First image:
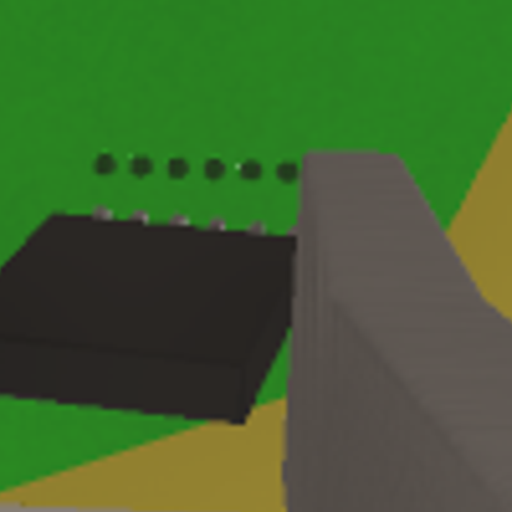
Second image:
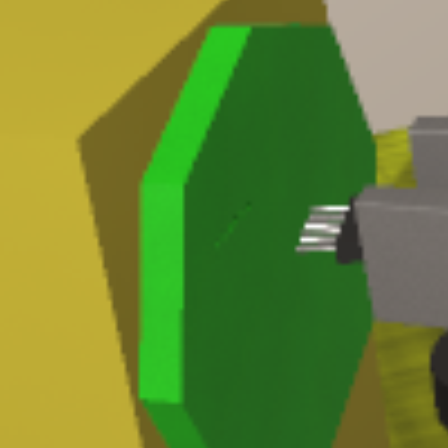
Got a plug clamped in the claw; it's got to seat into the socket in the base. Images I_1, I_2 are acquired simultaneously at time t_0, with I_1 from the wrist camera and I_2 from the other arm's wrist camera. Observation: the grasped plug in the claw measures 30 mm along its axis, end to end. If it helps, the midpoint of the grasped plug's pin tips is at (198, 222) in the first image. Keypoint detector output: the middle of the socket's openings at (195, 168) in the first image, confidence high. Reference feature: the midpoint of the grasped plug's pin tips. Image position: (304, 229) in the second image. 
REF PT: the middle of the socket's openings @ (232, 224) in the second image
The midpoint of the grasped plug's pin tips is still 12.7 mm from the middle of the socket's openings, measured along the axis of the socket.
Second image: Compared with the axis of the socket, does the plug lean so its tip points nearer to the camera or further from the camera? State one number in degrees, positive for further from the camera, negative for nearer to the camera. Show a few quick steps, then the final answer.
If it were straight, the plug would be seen about 67° from end-on
It's seen about 77° from end-on
Its back end leans 77 - 67 = 10° further from the camera, so its tip points nearer to the camera
So: -10
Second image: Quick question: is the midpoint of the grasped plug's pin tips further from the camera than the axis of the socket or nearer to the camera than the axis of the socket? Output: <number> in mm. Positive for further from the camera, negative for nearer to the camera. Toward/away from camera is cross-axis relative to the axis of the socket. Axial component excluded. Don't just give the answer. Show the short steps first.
The second image: tip at (304, 229), socket at (232, 224)
The first image: tip at (198, 222), socket at (195, 168)
Let g be the gap along the axis, d the offset away from the second image's camera, and s the offset downward in the second image
s ≈ 0.0 mm
In the second image it looks 11.5 mm out along the axis: 0.9 g + 0.43 d = 11.5
In the first image it looks 0.0 mm across the axis (right is positive): -0.81 d + 0.58 s = 0.0
Solving: g = 12.8 mm, d = 0.0 mm
So: 0.0
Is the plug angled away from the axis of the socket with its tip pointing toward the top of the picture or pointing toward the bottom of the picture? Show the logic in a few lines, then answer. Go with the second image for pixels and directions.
Tip at (304, 229)
10 mm back along its center line: (365, 227)
If it were straight, that would be at (362, 233)
The difference has a component of 5.8 px toward the top of the picture
At about 6.31 px/mm, that's 5.8 / 6.31 = 0.9 mm
Its back end leans asin(0.9 / 10) = 5° that way, so its tip points toward the bottom of the picture
So: down
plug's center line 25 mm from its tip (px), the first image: (112, 347)
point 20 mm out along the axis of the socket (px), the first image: (200, 257)
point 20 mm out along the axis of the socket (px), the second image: (346, 232)
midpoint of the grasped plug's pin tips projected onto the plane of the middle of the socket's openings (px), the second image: (232, 224)
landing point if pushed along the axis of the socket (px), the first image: (195, 168)
